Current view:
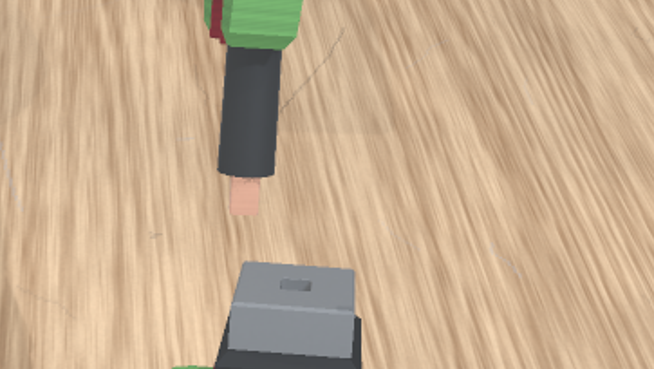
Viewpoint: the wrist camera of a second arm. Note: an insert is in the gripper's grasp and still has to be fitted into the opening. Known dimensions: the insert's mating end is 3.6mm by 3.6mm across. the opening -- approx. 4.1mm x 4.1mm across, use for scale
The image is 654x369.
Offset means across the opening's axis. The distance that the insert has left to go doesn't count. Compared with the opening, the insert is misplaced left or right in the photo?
Left
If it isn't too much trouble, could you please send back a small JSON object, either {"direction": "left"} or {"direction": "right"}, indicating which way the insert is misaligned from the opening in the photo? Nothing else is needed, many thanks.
{"direction": "left"}
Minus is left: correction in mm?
7.5 mm
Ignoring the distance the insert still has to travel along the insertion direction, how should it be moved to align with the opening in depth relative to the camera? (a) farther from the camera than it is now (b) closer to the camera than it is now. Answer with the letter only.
a
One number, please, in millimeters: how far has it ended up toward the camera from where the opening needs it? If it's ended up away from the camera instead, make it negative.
+6.0 mm
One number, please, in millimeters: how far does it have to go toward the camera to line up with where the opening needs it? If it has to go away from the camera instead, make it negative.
-6.0 mm
